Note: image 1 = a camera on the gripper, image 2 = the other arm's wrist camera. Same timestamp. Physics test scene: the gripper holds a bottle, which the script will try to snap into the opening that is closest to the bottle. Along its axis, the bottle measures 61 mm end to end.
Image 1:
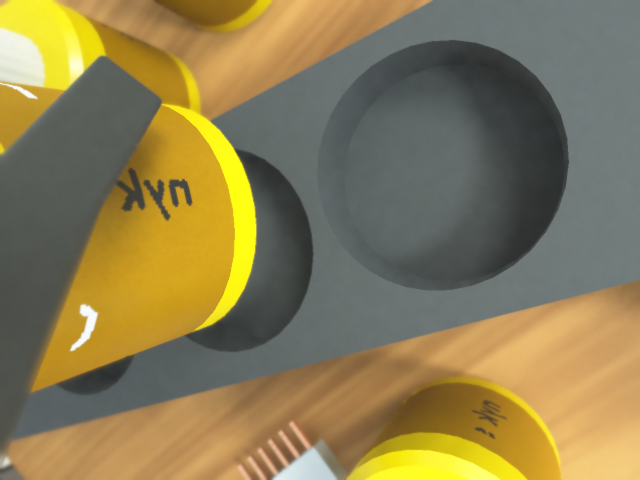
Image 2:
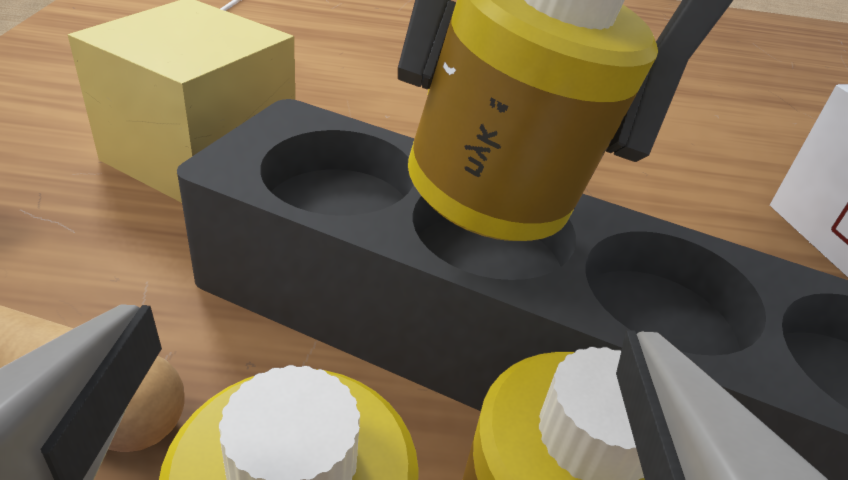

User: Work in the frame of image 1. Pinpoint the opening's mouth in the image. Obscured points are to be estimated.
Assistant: [220, 250]
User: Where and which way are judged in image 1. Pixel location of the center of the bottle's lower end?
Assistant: [176, 220]
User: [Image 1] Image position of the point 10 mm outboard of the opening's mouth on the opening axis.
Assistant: [192, 253]
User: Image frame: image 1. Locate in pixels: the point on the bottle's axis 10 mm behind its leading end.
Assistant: [133, 225]
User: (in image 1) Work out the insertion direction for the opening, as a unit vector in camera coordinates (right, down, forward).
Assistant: [0.41, -0.04, 0.91]
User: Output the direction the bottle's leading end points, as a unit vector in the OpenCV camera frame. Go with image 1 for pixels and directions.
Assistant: [0.53, -0.12, 0.84]
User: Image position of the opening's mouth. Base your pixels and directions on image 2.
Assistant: [494, 223]
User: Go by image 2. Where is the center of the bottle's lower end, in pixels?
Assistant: [487, 188]
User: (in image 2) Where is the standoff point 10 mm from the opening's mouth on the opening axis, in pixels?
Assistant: [500, 194]
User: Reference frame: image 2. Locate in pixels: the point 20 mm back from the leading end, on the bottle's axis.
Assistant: [515, 123]
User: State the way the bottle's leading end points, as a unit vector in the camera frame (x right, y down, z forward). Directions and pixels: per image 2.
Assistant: [-0.26, 0.73, 0.63]
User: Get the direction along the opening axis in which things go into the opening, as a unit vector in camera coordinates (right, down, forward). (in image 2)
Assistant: [-0.11, 0.77, 0.63]
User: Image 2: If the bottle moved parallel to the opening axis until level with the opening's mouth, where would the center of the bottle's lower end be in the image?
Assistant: [478, 233]
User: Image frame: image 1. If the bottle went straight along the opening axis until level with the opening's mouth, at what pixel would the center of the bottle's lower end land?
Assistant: [220, 219]
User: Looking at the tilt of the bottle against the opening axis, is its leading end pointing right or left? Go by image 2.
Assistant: Left
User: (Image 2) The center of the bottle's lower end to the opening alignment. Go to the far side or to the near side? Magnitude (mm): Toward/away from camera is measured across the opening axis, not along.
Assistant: 5.8 mm to the far side
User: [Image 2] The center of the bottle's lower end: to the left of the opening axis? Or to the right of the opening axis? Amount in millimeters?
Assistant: 3.7 mm left
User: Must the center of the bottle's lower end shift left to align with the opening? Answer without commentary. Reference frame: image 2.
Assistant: No
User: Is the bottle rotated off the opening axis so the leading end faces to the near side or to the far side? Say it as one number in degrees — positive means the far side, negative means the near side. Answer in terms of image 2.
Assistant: 0
